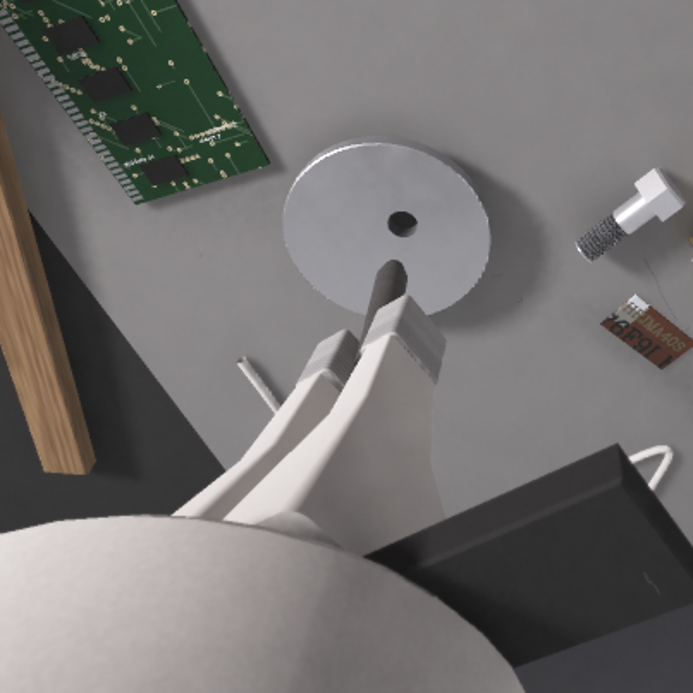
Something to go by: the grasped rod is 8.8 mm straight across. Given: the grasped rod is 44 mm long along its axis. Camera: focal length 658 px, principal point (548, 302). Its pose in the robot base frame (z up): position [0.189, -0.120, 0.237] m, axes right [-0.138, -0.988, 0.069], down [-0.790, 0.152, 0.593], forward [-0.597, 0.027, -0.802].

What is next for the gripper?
It's lined up and straight, so guide it straight in.
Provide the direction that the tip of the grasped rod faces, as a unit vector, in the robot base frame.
[0.00, 0.00, -1.00]
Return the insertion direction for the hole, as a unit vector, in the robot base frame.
[0.00, 0.00, -1.00]
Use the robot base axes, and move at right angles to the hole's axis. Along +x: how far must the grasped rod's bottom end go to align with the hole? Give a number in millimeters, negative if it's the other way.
0.1
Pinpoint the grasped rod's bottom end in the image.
(394, 267)
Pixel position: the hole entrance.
(402, 224)
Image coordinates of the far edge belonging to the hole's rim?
(399, 236)
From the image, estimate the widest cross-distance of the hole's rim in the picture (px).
31 px
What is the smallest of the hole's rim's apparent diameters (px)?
26 px
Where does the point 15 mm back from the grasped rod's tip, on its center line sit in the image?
(387, 297)
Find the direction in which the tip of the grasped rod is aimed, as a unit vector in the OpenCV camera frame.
[-0.07, -0.59, 0.80]
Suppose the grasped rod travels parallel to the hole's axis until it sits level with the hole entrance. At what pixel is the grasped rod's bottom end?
(403, 224)
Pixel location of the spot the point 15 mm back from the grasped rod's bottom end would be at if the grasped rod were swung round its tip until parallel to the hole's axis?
(387, 297)
